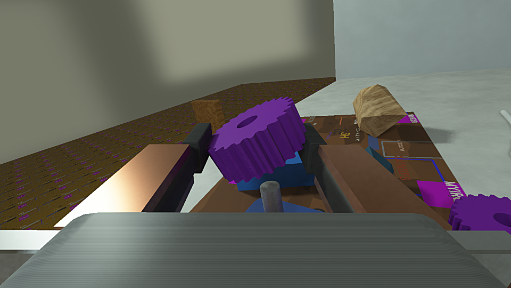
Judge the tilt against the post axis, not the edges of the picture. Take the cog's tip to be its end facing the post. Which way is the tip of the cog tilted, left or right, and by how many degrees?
Right, 17 degrees
